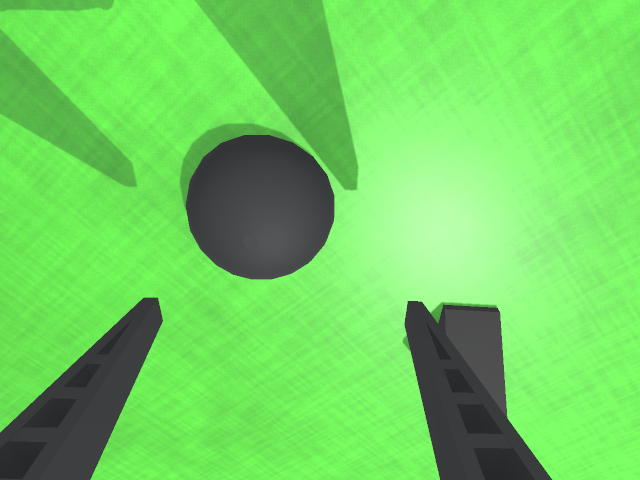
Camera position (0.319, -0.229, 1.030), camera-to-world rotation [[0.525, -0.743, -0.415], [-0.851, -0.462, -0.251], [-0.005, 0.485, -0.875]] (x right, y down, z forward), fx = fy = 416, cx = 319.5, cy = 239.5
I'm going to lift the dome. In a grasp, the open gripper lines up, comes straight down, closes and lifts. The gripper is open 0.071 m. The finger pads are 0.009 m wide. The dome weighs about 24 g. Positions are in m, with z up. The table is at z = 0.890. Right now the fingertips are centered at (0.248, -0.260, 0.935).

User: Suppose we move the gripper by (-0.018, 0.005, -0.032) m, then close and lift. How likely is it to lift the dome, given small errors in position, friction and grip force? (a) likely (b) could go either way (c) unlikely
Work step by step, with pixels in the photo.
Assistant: Open fingertips: (160, 280) and (350, 283)
Their height above the table: 0.013 m
Way in: clear.
The fingers overlap it by 0.004 m from their tips.
They meet a corner or a slope.
That's too steep for friction to hold.
Answer: c

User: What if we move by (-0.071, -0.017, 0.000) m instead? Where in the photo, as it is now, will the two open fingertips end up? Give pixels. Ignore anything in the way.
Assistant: (132, 458) and (324, 460)

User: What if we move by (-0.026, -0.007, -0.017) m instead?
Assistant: (167, 336) and (367, 339)

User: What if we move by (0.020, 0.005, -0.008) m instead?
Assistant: (178, 234) and (429, 238)

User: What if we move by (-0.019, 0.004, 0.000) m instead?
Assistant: (126, 345) and (359, 348)

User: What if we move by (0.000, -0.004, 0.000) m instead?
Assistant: (172, 314) and (416, 318)

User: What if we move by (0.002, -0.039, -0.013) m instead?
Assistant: (285, 329) and (494, 332)

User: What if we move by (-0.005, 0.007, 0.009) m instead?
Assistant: (116, 331) and (379, 335)
